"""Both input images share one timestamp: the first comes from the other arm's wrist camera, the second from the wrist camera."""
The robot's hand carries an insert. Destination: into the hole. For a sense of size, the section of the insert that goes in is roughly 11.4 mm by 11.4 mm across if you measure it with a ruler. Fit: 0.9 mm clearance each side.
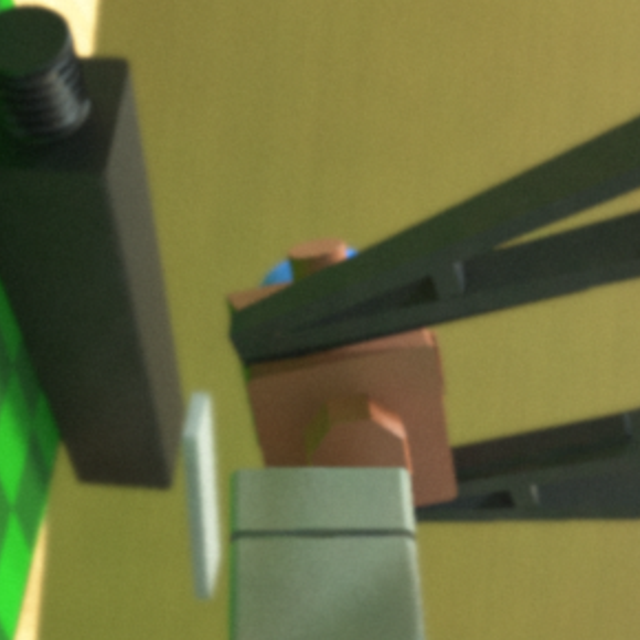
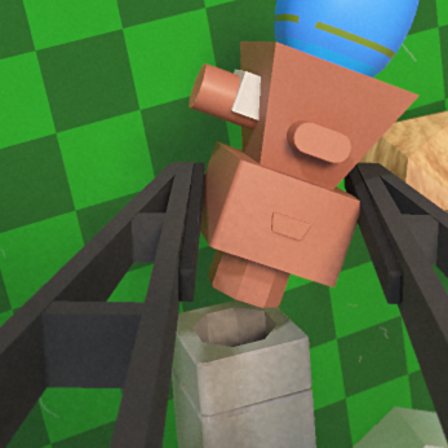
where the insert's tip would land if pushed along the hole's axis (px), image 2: (245, 339)
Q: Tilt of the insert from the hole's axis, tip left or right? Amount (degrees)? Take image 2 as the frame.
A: 24° left
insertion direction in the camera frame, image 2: [0.08, 0.99, 0.14]
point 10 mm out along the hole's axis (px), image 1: (314, 451)
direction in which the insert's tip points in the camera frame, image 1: [0.02, 0.43, -0.90]
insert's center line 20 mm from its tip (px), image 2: (284, 173)
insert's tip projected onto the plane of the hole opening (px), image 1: (363, 520)
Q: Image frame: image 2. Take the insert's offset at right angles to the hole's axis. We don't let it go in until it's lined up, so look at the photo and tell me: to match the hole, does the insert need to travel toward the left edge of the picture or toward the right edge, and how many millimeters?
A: Toward the left edge, 1.6 mm
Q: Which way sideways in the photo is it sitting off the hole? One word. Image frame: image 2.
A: right
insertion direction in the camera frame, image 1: [0.00, 0.79, -0.62]
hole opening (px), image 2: (234, 326)
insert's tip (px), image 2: (242, 292)
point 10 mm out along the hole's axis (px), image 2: (229, 268)
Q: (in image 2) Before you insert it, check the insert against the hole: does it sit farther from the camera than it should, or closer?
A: Closer
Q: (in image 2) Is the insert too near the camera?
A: Yes
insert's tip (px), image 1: (359, 465)
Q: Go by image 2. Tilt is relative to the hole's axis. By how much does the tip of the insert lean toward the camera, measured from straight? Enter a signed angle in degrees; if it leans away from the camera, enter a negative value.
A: 10°
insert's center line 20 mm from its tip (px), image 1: (345, 402)
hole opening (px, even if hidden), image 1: (317, 520)
